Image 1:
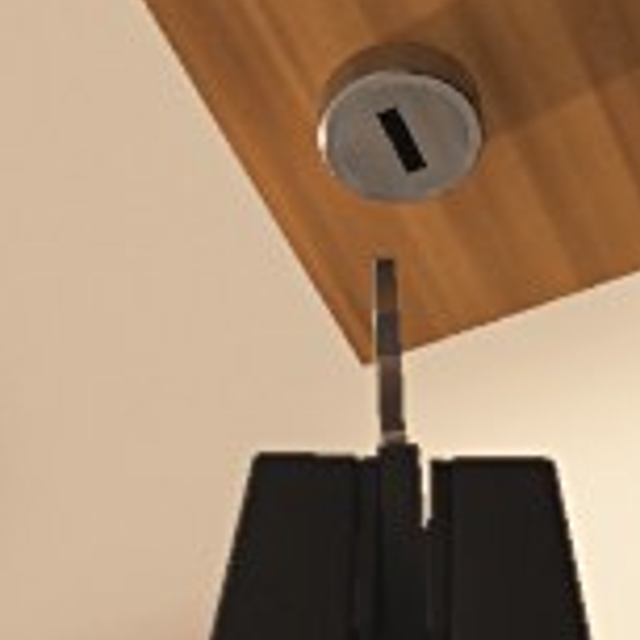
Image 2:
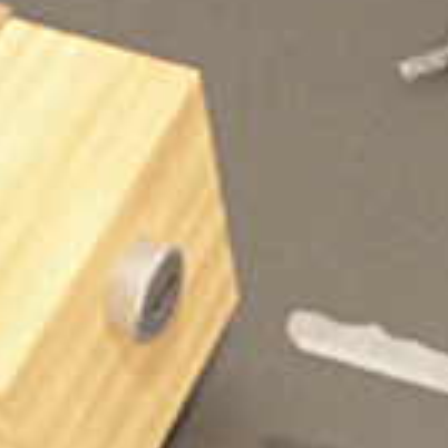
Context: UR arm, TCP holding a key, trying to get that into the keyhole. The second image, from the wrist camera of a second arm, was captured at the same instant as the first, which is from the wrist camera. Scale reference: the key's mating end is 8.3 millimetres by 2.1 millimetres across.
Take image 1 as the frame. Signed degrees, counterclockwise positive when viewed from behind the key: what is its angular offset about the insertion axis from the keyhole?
-24
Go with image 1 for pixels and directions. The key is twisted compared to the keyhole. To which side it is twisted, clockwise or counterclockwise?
Clockwise
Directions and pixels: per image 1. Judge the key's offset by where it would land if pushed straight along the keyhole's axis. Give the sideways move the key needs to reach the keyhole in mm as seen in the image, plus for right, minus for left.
+3 mm
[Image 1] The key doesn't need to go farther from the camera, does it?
Yes, it does.
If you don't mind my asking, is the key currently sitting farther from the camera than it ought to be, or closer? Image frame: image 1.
closer
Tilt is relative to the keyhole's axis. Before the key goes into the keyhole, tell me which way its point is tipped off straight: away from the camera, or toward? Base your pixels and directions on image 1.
Away
